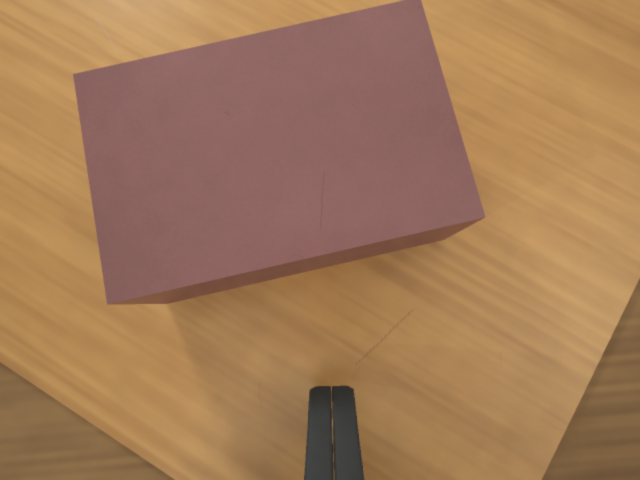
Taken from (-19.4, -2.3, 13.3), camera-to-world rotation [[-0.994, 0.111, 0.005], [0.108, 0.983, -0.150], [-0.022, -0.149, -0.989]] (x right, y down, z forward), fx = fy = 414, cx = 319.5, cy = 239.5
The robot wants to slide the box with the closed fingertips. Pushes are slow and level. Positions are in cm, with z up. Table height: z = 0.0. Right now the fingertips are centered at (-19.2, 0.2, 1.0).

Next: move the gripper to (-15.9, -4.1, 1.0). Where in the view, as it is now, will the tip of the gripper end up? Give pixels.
(204, 254)

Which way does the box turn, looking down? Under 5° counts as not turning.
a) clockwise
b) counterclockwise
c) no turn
a
